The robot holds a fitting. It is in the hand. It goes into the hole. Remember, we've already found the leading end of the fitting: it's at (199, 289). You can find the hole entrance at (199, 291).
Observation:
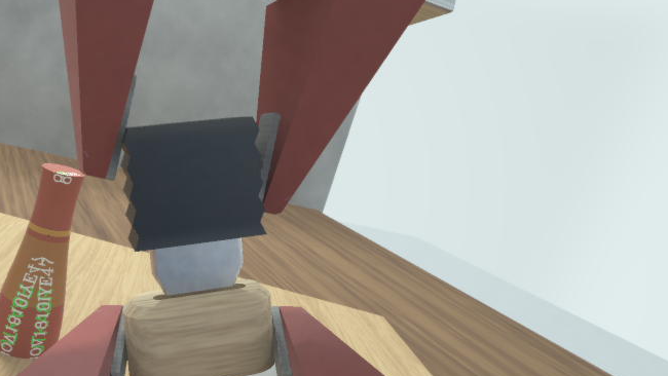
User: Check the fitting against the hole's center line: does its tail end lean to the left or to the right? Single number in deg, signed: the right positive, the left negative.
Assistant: 0

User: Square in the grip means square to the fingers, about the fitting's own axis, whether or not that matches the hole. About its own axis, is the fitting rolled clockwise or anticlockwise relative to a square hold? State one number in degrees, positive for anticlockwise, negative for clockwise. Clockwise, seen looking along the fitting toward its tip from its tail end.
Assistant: -6

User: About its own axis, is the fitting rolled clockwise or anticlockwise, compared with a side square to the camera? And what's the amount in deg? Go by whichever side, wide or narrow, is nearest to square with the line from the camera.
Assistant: 12° anticlockwise

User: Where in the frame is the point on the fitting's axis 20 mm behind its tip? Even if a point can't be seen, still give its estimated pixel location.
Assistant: (191, 191)

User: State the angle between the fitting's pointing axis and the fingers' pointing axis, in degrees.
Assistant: 19

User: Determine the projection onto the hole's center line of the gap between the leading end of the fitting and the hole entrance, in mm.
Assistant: 0.5

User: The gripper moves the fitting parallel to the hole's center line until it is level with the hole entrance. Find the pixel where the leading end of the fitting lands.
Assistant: (200, 291)

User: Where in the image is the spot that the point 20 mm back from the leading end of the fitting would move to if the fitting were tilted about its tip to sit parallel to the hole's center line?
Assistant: (191, 191)
